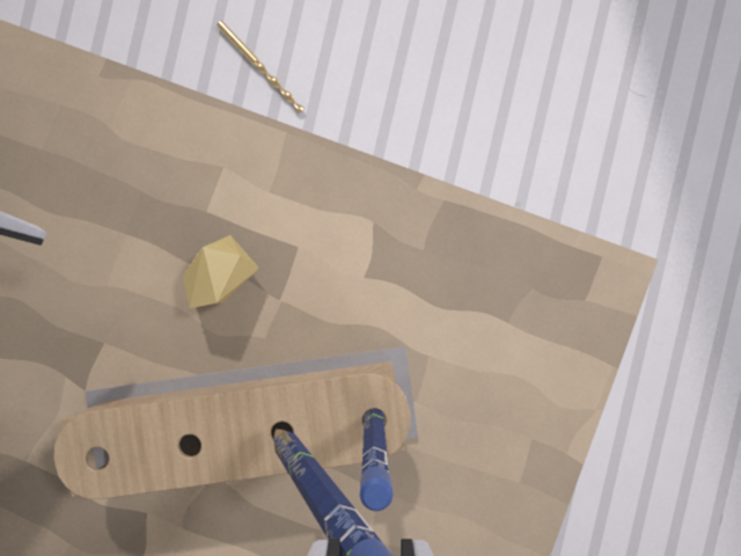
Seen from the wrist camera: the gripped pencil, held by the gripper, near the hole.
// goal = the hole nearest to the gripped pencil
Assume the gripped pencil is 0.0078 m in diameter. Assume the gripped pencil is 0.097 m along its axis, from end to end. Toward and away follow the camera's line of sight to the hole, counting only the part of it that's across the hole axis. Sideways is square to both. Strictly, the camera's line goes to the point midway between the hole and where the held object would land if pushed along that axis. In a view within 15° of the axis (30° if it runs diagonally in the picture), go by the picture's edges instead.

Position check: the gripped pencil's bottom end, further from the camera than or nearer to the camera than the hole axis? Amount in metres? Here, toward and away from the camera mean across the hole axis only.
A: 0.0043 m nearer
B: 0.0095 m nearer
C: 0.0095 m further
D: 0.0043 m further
A
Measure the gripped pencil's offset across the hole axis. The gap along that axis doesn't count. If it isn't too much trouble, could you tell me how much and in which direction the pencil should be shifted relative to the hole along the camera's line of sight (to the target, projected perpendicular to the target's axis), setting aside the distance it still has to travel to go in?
4.3 mm away from the camera
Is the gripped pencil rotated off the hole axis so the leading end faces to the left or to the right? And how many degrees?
left, 17°
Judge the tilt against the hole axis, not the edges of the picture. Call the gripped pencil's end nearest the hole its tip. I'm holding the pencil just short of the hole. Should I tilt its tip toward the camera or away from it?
Toward the camera.
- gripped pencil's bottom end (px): [276, 430]
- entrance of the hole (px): [281, 433]
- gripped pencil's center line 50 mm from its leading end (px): [314, 483]
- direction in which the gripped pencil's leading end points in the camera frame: [-0.35, 0.01, 0.94]
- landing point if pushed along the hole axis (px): [282, 419]
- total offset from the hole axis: 0.0048 m
